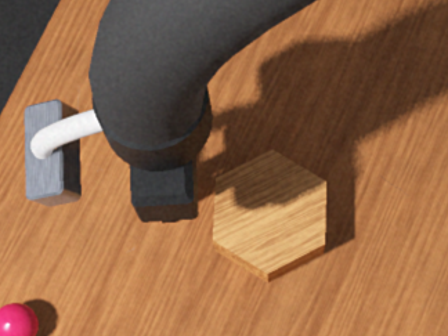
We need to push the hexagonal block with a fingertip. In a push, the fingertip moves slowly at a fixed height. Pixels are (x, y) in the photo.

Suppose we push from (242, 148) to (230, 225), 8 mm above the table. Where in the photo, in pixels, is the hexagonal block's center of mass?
(270, 216)

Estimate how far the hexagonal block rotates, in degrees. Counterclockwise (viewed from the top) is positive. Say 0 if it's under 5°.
39
